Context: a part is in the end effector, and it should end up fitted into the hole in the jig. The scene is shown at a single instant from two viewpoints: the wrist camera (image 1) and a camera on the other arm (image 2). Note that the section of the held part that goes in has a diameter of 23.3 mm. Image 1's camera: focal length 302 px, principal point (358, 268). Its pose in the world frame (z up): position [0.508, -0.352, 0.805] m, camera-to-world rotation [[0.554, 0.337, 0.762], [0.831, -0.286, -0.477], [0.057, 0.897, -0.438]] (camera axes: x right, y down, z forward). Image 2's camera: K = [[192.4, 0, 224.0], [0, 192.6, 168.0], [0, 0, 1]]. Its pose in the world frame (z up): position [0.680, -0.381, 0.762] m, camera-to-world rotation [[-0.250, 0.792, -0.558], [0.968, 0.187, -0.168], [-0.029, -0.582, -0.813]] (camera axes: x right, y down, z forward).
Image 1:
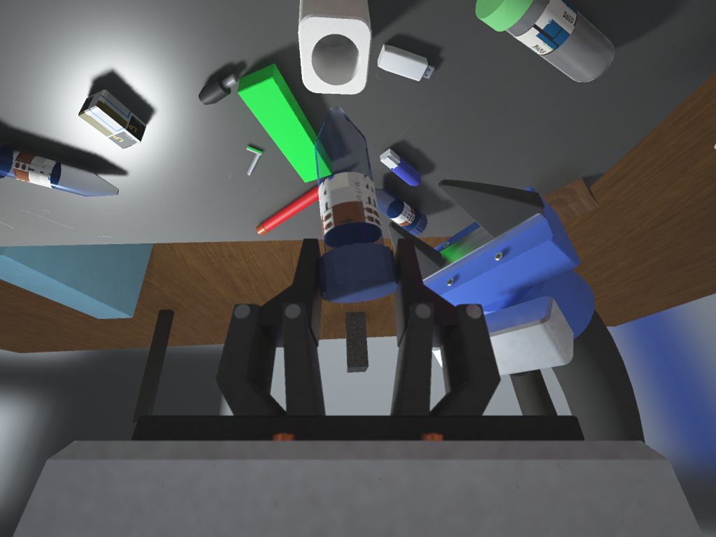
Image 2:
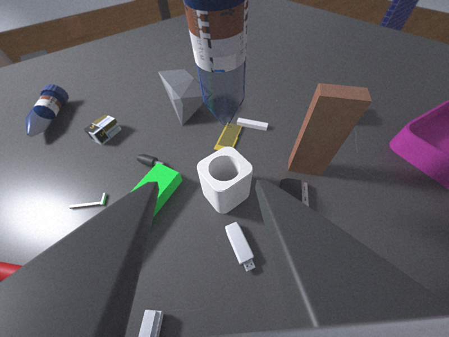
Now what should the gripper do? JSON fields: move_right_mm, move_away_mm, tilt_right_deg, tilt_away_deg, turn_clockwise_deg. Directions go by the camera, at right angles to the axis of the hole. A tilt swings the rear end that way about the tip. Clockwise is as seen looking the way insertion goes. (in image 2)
{"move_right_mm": -2.5, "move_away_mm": -3.3, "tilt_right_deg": 2, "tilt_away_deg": 7, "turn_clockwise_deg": 0}
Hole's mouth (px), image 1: (336, 61)
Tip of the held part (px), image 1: (335, 111)
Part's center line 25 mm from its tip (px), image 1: (341, 154)
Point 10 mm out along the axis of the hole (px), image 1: (336, 72)
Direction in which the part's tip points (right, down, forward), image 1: [-0.13, -0.93, 0.34]
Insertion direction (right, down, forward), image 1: [-0.06, -0.90, 0.44]
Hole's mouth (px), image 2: (224, 167)
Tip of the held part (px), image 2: (225, 122)
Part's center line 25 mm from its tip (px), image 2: (223, 90)
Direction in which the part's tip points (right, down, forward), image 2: [0.06, 0.48, 0.88]
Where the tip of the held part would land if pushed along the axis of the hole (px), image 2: (226, 164)
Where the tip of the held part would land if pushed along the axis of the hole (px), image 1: (333, 53)
